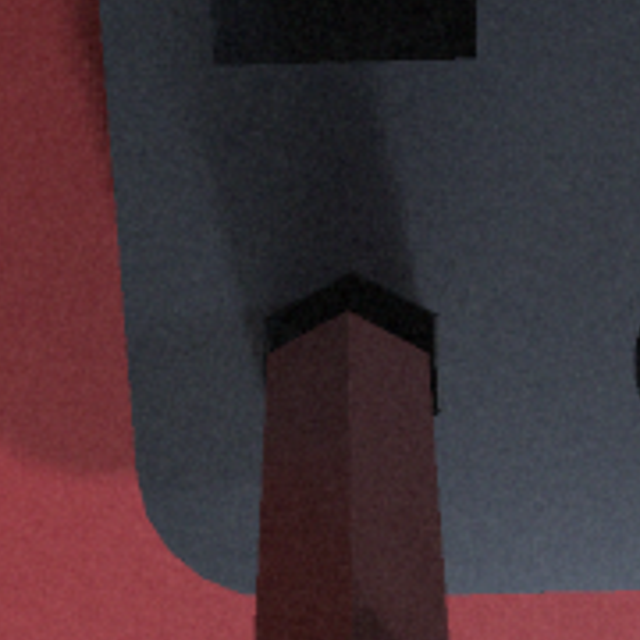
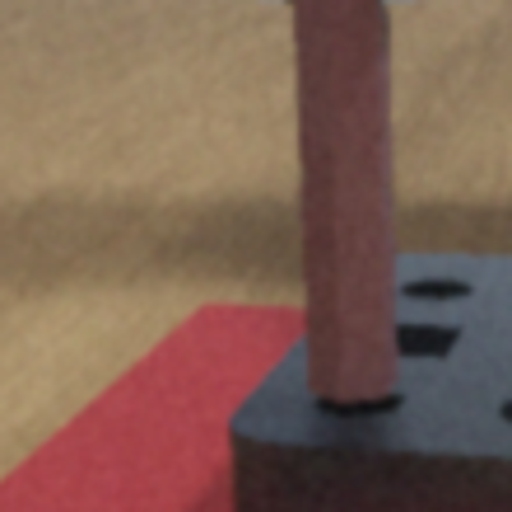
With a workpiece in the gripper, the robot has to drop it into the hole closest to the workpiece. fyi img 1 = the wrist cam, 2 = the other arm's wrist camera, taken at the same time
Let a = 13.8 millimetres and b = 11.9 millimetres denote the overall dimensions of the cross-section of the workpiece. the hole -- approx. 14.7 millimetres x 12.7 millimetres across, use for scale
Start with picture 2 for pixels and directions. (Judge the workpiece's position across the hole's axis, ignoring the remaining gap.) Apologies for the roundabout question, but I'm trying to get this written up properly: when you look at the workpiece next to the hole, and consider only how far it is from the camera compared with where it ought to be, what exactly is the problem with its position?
It's too close to the camera
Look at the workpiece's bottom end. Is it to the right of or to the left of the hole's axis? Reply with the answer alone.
left
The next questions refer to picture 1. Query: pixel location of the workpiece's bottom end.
(347, 396)
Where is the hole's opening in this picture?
(352, 366)
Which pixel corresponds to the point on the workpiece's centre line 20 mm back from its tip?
(349, 526)
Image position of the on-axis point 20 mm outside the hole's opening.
(354, 482)
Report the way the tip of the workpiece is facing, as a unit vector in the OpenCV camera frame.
[-0.01, -0.58, 0.81]
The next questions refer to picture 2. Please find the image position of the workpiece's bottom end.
(353, 385)
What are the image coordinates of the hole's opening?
(357, 400)
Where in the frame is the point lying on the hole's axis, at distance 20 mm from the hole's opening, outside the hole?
(355, 269)
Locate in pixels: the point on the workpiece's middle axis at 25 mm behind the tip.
(348, 221)
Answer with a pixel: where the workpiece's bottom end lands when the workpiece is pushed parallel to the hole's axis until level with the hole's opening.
(353, 403)
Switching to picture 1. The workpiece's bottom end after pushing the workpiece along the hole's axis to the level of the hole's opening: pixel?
(347, 381)
